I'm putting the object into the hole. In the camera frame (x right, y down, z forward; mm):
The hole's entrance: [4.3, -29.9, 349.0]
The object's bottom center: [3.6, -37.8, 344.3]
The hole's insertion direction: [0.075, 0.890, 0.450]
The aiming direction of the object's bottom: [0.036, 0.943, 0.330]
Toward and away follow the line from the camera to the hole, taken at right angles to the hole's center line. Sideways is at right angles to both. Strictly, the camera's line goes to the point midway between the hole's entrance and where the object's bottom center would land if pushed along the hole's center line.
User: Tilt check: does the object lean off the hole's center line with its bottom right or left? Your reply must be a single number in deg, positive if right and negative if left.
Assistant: -2
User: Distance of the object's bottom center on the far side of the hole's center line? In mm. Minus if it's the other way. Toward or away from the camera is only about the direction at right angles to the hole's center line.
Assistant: -1
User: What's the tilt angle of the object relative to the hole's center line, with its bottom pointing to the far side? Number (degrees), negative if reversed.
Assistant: -8
